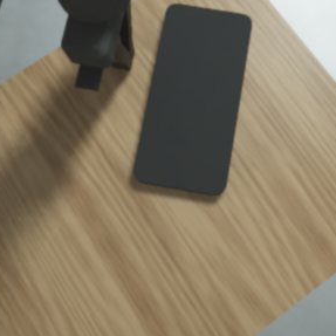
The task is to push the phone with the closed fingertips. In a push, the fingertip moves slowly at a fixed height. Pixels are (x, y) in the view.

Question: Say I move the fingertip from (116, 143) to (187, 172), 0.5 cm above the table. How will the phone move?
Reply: It slides, and turns counterclockwise by about 30° (seen from above).
